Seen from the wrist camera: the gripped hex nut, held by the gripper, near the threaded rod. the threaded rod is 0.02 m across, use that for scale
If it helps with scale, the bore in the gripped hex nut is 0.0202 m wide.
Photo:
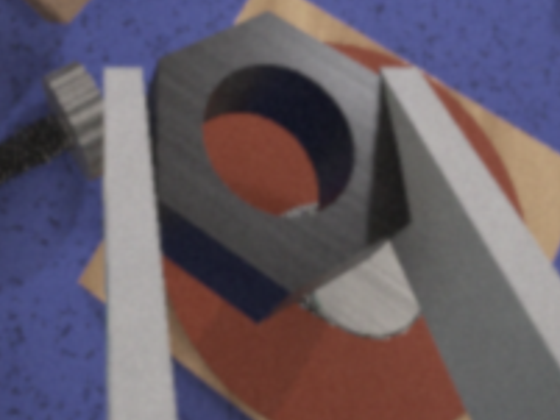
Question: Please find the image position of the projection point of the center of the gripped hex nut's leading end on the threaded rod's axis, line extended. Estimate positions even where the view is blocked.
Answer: (389, 270)

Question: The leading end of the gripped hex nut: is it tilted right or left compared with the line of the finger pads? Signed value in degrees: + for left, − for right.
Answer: 6

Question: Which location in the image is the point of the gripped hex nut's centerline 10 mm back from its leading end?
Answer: (265, 155)

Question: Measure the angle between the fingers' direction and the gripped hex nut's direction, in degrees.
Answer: 56

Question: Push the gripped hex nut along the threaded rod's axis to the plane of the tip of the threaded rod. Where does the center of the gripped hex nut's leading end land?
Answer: (241, 186)

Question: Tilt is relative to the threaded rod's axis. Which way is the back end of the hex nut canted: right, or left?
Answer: It's canted right.

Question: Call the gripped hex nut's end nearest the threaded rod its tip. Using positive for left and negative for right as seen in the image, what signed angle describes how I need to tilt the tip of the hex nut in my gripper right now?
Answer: -10°

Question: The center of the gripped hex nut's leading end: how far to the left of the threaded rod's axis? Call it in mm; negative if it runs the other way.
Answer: 18.4

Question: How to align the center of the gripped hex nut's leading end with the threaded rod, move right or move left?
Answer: Right

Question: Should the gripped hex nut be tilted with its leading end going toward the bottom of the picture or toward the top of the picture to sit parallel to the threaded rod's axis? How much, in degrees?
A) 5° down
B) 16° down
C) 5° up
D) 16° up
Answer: D

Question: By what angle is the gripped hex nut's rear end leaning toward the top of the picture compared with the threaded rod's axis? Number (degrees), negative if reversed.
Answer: 16

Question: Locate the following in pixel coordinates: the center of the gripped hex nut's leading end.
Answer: (248, 181)

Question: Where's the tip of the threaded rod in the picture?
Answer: (367, 266)

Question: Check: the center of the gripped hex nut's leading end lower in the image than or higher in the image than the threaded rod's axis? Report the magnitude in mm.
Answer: 11.4 mm higher

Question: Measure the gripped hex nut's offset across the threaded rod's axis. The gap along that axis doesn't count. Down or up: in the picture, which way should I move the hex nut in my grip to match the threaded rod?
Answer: down

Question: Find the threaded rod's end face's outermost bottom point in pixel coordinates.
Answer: (375, 334)

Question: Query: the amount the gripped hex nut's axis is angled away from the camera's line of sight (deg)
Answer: 24

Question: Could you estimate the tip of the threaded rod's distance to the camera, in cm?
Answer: 15.8 cm
